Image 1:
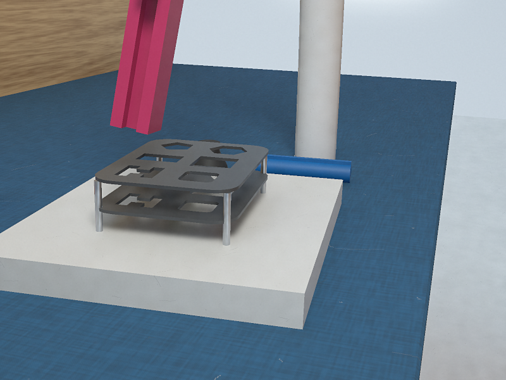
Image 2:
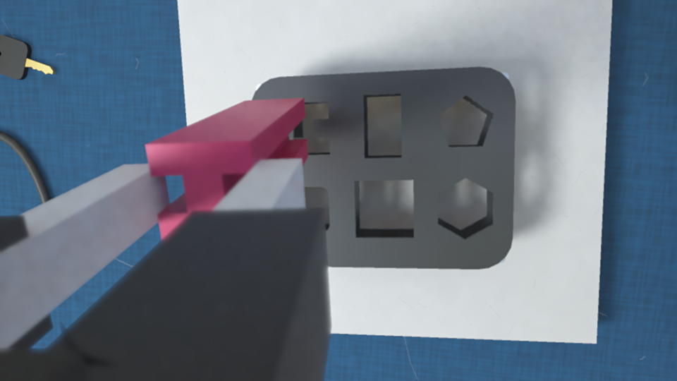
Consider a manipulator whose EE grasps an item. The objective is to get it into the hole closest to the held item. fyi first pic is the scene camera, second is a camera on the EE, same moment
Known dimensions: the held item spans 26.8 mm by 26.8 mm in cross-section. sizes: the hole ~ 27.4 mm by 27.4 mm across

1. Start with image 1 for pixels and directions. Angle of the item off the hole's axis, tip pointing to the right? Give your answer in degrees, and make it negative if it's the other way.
-10

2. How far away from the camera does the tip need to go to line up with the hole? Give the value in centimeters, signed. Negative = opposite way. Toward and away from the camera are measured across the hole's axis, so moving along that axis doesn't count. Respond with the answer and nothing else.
0.4

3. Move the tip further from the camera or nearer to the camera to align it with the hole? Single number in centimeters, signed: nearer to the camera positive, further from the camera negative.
-0.4

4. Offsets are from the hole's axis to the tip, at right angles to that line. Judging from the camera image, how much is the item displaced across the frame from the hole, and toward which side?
2 mm toward the left

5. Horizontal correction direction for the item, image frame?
right

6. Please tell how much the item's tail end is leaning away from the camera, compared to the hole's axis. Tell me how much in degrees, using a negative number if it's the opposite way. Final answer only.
1

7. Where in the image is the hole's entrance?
(140, 171)

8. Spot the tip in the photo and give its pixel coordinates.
(135, 127)

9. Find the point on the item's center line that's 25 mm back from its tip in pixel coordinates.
(142, 91)

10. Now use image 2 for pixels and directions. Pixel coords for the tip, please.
(277, 128)

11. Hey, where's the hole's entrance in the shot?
(303, 129)

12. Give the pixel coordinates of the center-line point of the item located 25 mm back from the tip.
(265, 139)

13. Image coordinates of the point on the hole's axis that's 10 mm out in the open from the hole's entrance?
(298, 129)

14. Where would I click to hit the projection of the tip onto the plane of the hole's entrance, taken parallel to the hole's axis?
(294, 128)

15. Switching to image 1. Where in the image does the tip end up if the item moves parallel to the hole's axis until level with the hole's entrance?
(136, 173)
